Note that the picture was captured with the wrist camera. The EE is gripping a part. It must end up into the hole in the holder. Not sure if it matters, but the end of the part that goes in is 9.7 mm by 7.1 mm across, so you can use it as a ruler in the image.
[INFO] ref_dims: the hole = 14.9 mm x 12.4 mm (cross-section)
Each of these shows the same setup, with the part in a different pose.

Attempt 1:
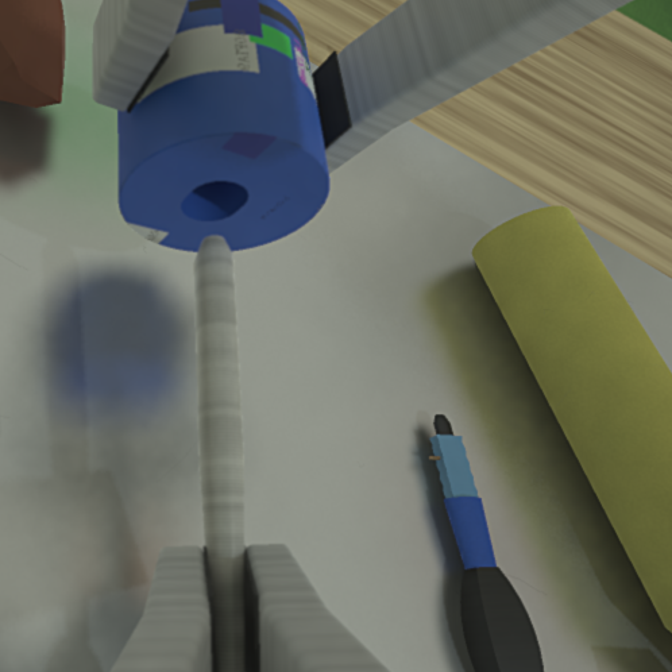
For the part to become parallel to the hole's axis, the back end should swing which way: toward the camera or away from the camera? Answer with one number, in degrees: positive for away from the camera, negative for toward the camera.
-3

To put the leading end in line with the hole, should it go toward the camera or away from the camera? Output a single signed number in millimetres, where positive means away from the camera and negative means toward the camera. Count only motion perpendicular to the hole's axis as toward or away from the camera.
-1.4

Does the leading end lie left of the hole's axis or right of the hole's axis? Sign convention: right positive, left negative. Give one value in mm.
-1.0

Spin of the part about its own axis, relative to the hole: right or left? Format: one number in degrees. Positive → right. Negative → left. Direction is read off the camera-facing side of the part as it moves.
-17

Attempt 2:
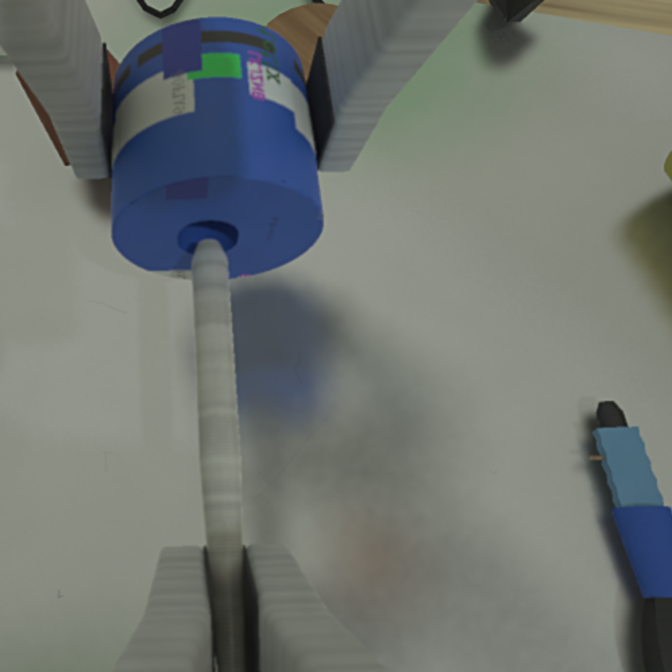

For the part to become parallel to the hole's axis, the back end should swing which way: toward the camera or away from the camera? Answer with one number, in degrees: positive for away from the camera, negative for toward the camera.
0

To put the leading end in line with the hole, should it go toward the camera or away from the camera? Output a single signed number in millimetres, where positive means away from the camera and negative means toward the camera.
0.0

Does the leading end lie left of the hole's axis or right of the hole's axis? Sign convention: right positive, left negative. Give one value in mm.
0.0

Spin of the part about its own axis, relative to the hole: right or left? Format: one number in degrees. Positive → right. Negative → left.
0

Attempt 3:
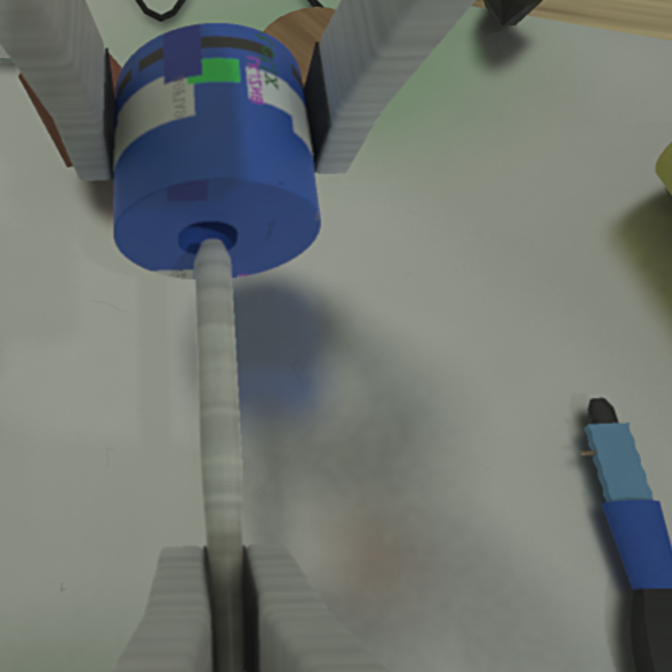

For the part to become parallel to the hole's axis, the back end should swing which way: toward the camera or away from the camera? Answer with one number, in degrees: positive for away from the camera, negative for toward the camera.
0

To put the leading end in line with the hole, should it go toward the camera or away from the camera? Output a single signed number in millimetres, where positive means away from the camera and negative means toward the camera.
+2.8

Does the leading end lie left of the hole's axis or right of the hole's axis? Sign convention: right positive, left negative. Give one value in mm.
+0.7

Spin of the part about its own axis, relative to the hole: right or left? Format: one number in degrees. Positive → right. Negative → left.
0

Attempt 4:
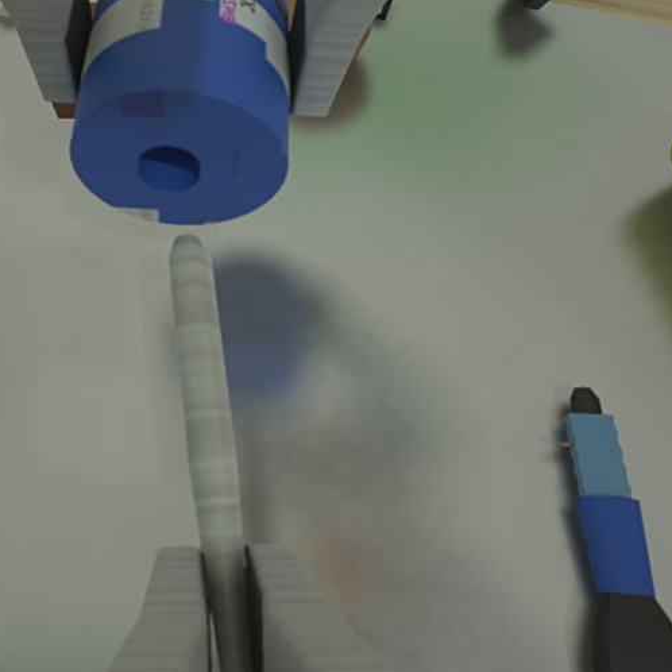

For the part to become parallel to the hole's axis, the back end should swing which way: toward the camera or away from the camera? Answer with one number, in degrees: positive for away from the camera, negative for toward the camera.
-5

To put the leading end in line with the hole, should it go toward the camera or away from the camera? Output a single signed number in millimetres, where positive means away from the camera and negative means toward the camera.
-5.3

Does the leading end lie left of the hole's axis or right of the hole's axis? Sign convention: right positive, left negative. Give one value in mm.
+4.8

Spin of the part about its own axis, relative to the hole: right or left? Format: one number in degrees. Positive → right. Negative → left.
-30

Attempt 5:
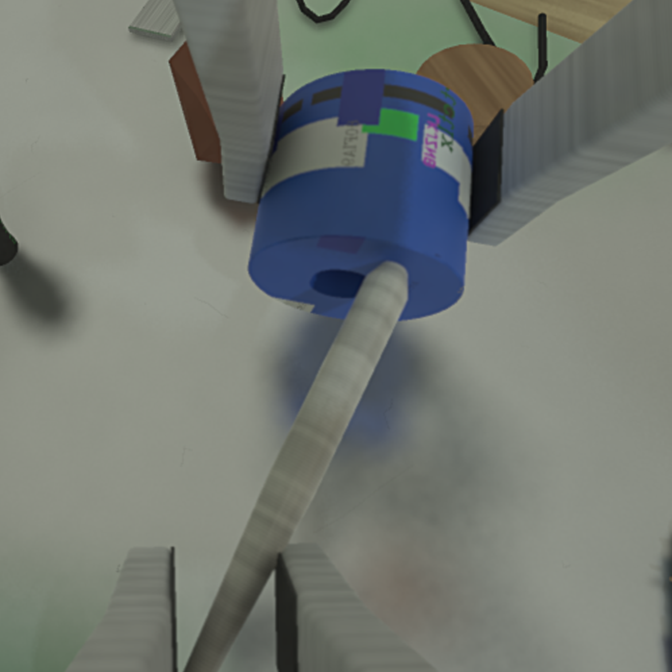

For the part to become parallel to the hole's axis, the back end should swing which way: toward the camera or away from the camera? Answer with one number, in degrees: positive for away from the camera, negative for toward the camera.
0

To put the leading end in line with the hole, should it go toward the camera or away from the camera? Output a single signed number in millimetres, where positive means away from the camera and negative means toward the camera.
+12.8

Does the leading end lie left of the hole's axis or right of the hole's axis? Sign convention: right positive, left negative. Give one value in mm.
+9.7

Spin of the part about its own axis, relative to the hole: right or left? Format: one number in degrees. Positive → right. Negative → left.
-31

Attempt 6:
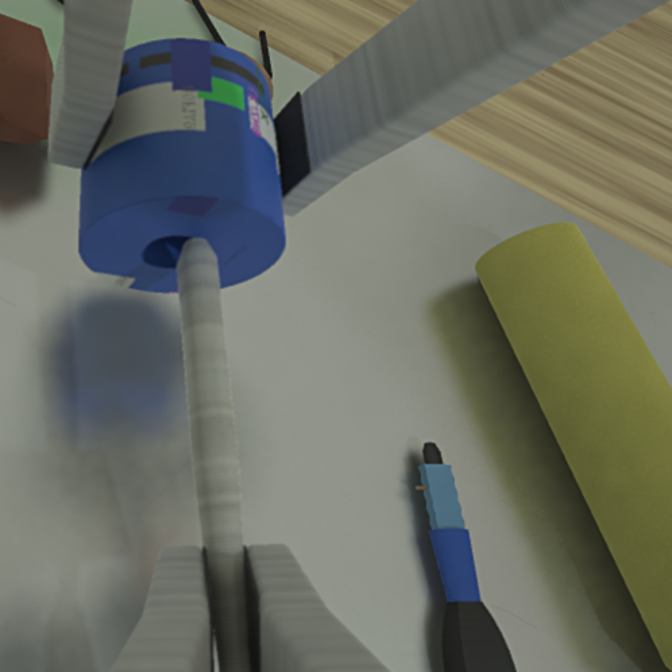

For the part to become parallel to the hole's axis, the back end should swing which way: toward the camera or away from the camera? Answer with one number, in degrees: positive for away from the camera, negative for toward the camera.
-1

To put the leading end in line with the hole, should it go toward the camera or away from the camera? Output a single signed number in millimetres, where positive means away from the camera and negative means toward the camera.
+3.6

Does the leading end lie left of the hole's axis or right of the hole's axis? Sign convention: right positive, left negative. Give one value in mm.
+4.5

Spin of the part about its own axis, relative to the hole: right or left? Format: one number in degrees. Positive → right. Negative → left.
-6
